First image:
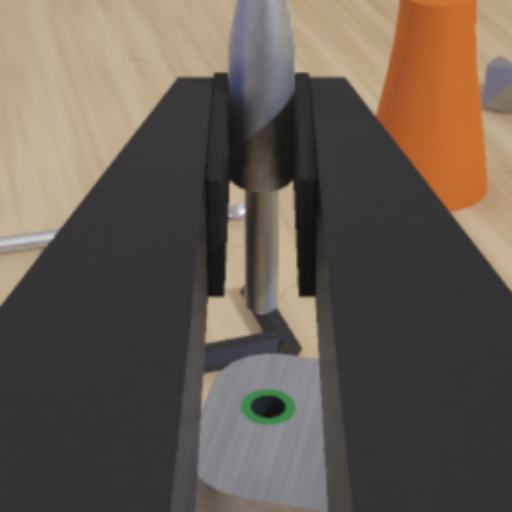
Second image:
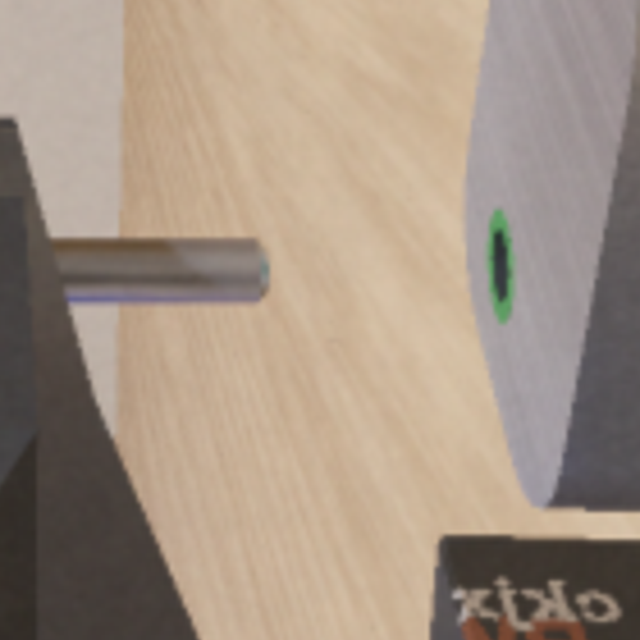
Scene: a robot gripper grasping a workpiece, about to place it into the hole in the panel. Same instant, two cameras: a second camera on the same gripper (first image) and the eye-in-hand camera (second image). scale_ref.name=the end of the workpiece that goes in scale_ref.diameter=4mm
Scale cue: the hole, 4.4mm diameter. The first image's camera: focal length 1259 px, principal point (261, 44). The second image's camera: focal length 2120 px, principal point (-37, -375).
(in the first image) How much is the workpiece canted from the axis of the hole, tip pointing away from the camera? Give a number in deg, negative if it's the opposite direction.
+1
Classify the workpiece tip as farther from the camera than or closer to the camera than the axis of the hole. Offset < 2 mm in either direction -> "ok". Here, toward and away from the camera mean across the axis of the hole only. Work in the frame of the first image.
ok
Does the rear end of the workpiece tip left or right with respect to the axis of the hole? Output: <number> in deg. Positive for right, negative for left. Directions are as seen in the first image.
-1
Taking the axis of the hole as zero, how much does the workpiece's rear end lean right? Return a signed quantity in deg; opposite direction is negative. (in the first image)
-1
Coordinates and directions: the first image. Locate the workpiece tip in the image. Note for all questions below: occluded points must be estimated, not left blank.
(261, 306)
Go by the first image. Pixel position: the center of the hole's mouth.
(268, 406)
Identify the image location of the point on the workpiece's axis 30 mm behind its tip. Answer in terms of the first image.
(261, 80)
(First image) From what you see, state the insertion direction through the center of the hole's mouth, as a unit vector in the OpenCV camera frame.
[-0.02, 0.92, 0.38]
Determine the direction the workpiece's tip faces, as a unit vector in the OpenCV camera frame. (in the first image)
[0.00, 0.91, 0.41]
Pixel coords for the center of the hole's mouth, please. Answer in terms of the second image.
(500, 265)
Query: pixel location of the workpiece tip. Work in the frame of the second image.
(265, 270)
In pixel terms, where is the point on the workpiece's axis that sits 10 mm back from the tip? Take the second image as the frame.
(104, 270)
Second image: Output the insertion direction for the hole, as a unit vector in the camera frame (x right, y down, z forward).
[1.00, 0.02, -0.02]
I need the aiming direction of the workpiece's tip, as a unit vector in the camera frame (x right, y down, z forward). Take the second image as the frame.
[1.00, 0.00, 0.00]
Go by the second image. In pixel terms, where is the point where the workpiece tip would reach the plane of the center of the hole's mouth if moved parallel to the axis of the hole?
(497, 277)
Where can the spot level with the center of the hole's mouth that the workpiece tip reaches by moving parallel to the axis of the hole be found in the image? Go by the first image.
(259, 403)
